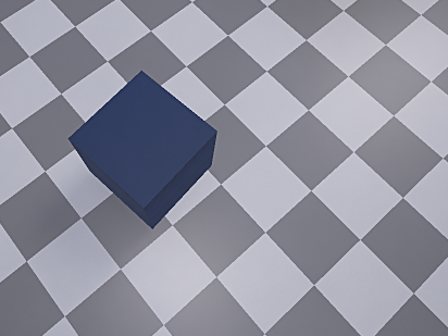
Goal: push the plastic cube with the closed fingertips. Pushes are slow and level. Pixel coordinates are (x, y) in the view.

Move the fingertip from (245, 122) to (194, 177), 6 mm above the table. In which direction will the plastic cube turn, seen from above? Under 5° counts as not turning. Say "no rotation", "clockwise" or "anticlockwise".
clockwise
